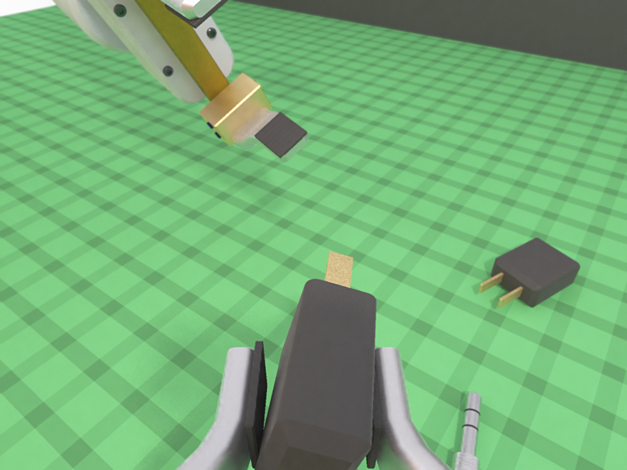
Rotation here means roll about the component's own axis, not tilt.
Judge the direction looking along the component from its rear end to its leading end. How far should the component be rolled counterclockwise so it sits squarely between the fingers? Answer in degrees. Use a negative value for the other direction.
14
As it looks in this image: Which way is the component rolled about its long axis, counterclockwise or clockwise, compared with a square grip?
clockwise
